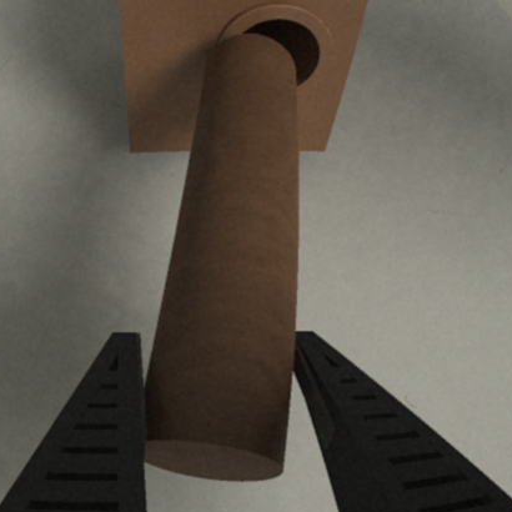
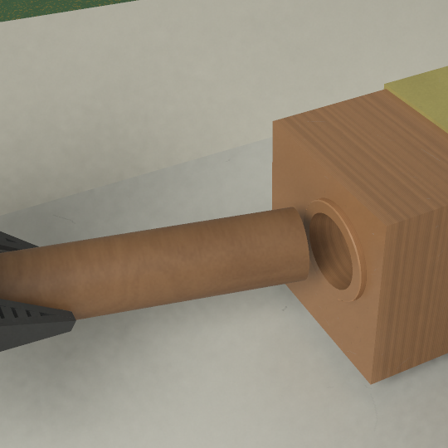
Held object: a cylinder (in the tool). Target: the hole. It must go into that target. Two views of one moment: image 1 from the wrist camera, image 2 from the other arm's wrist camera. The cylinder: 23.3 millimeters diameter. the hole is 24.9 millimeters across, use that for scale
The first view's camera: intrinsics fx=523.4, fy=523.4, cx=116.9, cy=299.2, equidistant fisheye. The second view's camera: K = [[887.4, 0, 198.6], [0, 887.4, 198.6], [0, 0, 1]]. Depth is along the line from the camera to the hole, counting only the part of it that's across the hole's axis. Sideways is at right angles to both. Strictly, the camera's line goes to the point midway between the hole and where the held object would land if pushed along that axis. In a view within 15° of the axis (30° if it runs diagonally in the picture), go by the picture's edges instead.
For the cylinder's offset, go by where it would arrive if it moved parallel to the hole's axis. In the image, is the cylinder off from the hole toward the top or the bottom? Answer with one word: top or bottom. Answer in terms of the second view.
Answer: top

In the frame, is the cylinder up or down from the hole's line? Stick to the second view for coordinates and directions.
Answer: It's up from the line in the frame.

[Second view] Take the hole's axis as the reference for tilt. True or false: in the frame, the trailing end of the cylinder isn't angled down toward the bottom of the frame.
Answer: True

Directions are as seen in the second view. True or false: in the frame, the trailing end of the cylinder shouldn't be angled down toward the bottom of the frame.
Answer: False

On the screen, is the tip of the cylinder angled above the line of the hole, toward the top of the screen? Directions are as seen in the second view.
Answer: No

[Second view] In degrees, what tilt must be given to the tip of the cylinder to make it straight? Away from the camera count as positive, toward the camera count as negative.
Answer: +8°

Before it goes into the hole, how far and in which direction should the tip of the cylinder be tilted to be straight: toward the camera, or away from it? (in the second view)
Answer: 8° away from the camera

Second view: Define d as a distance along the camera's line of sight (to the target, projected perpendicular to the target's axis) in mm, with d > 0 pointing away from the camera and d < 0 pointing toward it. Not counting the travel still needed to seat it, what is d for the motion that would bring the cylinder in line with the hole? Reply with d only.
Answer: -6.0

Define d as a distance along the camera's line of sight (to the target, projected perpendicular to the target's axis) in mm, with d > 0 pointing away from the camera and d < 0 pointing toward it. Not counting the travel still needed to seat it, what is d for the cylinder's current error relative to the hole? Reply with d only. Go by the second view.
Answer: 6.0
